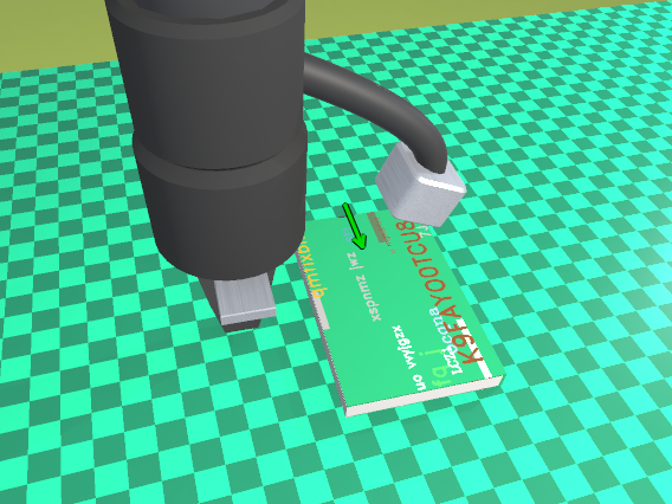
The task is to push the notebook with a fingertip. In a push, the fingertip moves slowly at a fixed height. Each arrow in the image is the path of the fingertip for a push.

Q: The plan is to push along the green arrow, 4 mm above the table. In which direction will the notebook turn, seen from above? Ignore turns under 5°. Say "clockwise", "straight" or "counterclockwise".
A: straight
